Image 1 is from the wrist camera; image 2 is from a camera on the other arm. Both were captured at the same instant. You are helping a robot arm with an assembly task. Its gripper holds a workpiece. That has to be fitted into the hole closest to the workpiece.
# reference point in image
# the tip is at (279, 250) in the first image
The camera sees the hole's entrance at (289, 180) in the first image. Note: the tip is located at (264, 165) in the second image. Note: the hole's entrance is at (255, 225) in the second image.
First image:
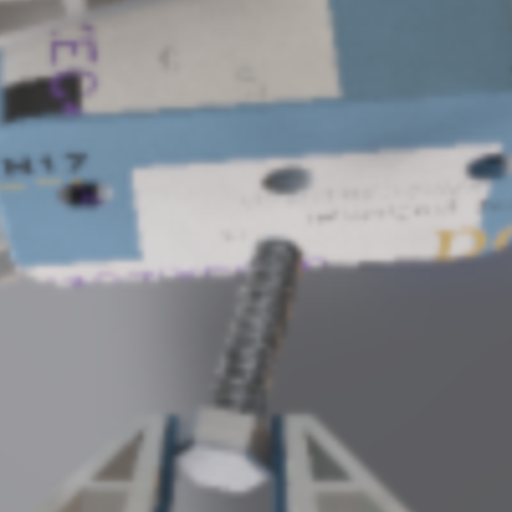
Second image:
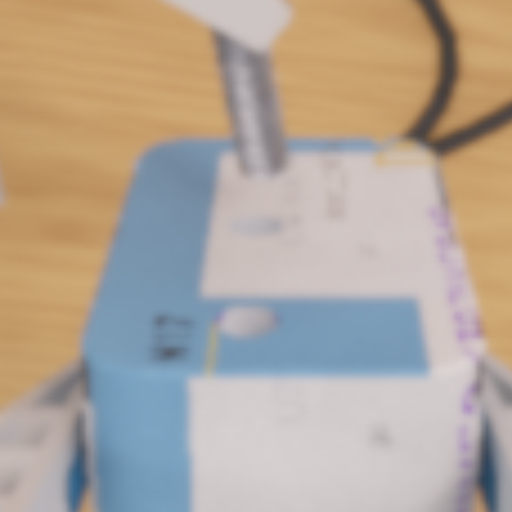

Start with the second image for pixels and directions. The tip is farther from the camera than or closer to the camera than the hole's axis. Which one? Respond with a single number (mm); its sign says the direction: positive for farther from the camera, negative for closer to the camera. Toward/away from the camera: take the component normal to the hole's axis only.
-1.8
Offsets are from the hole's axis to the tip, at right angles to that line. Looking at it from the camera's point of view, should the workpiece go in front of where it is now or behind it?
behind
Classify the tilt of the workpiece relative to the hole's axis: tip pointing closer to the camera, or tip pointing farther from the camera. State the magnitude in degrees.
Farther, 18°
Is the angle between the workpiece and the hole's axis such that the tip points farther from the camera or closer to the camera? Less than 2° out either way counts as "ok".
Farther
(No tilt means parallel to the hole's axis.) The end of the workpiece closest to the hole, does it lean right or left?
It leans right.
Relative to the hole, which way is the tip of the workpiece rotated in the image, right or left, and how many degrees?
Right, 8 degrees
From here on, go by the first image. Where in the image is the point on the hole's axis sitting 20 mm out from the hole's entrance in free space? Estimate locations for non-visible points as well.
(306, 342)
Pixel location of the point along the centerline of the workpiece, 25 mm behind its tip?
(225, 446)
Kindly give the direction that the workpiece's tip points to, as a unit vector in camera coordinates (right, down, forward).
[0.24, -0.77, 0.58]
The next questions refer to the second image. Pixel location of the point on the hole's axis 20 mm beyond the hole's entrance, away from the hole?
(253, 59)
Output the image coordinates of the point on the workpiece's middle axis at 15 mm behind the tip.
(243, 56)
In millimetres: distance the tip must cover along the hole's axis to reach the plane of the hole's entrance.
8.2 mm
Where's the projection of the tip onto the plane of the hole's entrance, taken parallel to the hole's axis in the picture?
(265, 232)
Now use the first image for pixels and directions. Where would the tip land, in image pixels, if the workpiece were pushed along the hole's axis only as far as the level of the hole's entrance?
(273, 187)
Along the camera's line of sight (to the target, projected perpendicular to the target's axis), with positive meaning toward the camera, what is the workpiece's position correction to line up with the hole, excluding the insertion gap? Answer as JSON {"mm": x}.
{"mm": 1.1}
